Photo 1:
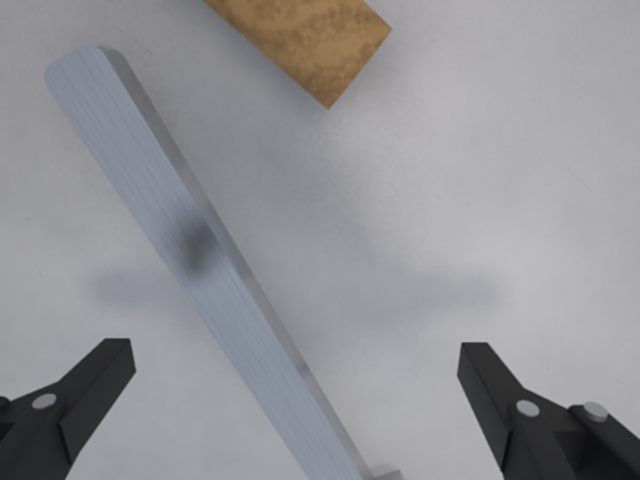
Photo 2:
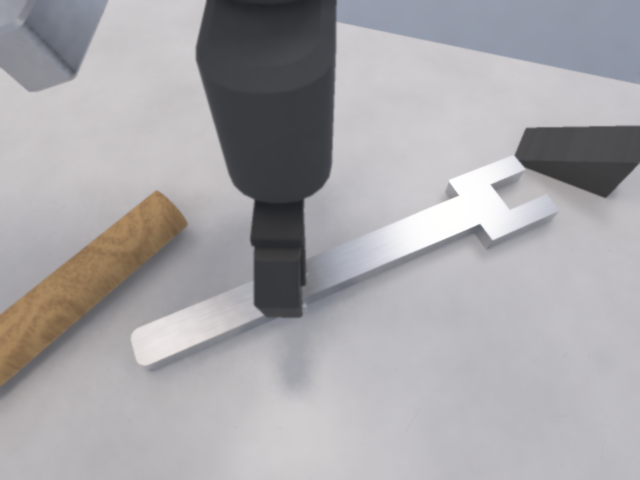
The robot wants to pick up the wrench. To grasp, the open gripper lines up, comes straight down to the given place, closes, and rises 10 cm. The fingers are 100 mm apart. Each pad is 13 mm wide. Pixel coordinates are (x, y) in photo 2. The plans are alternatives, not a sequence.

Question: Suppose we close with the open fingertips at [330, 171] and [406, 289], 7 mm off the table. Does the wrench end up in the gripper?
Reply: Yes.

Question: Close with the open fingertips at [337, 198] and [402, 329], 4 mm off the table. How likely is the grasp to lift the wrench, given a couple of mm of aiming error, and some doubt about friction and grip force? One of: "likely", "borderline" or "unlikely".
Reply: likely

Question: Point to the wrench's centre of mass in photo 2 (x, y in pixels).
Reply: [371, 254]

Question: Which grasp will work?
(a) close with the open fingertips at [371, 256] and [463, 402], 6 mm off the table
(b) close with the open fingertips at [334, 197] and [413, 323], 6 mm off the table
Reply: (b)

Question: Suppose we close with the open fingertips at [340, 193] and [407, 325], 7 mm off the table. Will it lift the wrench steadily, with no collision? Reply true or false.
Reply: true

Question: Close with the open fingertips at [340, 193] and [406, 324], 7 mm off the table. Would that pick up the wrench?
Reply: Yes.

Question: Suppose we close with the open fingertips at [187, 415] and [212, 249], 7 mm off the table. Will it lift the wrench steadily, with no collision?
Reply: No.

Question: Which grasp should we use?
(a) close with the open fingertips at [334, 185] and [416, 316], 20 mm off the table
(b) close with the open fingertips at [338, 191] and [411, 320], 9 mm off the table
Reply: (b)
